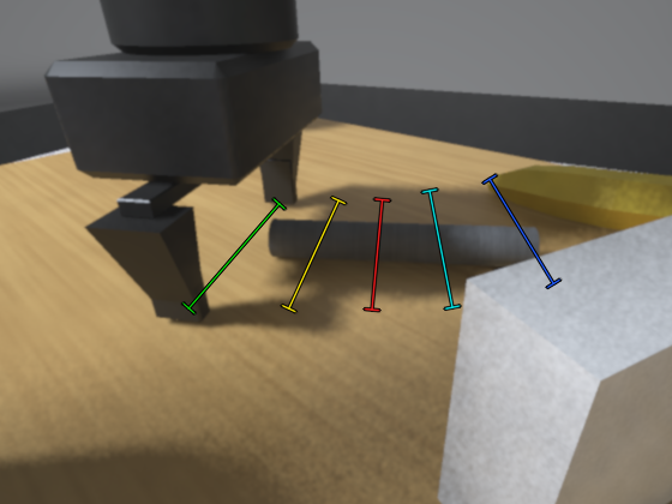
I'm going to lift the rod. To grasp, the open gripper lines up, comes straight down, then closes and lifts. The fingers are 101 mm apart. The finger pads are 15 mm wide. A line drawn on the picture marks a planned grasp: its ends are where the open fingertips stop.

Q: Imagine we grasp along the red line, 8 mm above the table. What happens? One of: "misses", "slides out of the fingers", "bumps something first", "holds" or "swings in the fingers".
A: holds
